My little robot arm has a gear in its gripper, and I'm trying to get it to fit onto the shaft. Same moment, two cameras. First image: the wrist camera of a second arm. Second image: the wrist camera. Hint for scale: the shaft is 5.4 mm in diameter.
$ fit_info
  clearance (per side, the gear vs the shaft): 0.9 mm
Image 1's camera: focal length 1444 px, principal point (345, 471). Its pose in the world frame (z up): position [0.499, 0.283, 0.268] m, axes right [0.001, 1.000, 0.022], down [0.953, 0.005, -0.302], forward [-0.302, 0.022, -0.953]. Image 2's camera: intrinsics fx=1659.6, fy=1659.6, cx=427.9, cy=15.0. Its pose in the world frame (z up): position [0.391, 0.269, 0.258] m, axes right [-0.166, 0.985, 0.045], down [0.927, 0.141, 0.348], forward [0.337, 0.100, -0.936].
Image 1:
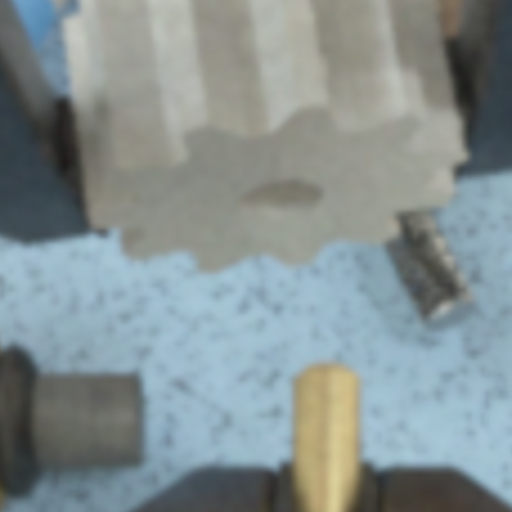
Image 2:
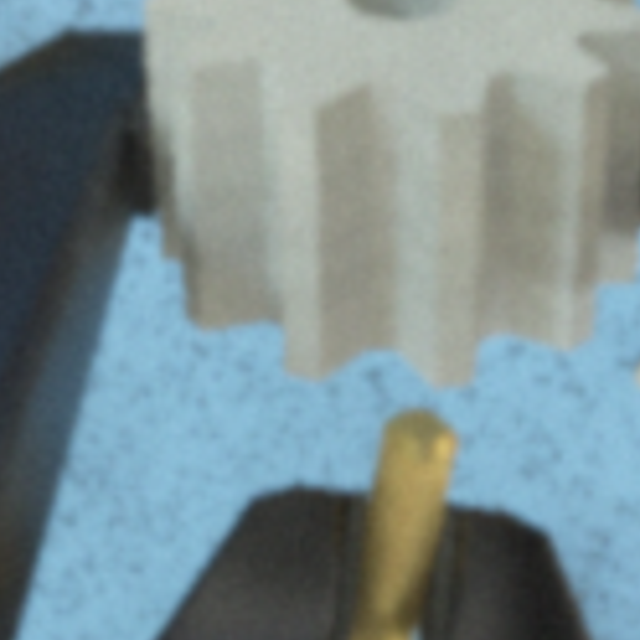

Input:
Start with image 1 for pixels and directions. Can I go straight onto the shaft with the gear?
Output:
No. Tilt the gear's tail end 9° right, pivoting on its leading end. Move the gear 4 mm right. Then guide it straight on.
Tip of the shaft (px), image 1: (327, 368)
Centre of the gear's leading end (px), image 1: (280, 199)
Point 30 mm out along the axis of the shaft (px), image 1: (328, 27)
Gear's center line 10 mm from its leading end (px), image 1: (262, 89)
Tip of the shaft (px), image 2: (422, 424)
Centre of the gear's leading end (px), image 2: (400, 243)
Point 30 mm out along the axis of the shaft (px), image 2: (503, 41)
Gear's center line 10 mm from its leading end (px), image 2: (401, 108)
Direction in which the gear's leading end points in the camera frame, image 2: [-0.01, 0.91, 0.42]
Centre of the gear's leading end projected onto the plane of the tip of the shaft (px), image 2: (366, 417)
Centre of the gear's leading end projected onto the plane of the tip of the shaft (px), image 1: (278, 368)
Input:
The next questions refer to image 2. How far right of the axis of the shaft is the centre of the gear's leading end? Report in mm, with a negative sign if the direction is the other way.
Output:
-4
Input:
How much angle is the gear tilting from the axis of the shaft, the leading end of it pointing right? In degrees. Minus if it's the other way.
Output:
9
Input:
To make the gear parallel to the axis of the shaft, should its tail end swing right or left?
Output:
Right
